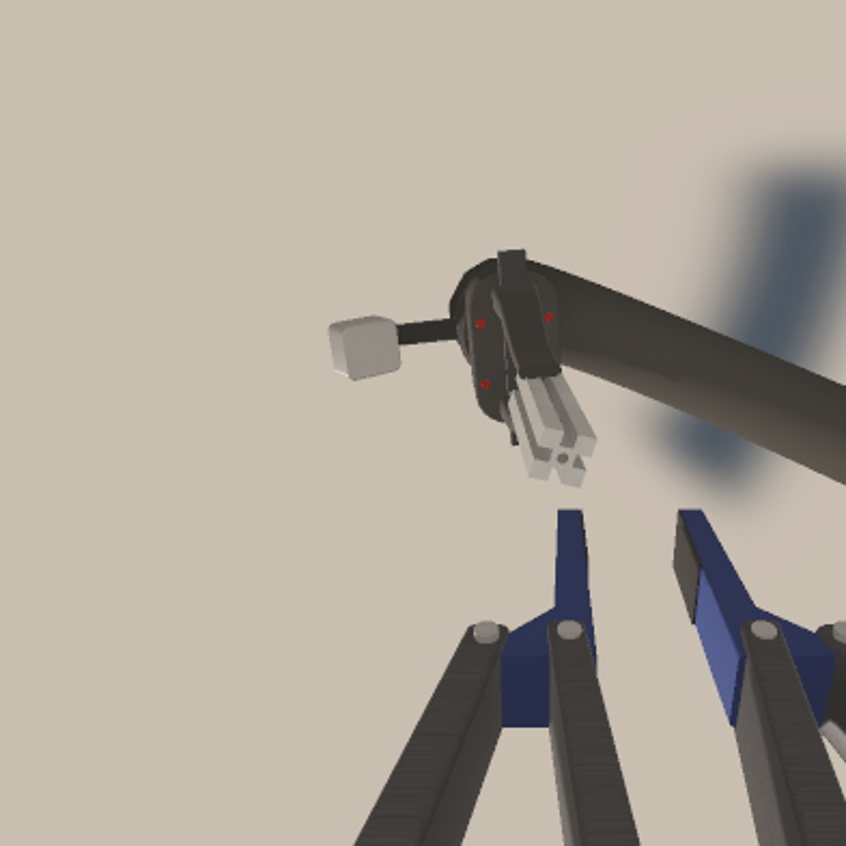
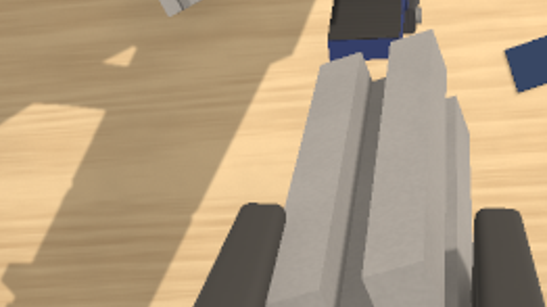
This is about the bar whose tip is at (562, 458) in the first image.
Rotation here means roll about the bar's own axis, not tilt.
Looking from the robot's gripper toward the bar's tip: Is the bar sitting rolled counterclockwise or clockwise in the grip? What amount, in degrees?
20 deg counterclockwise
